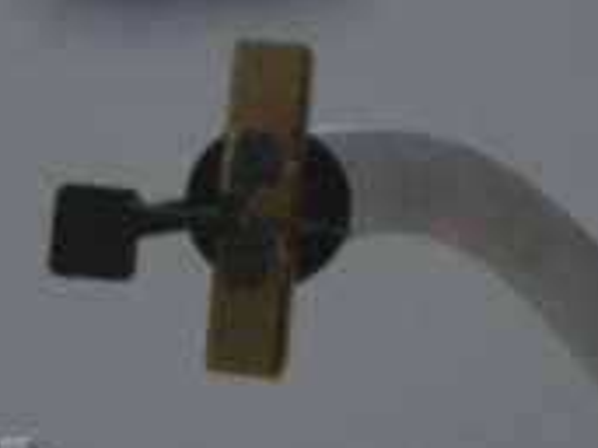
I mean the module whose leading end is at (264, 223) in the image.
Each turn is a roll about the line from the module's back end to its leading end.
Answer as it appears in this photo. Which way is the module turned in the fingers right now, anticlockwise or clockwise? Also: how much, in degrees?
Clockwise, 2°
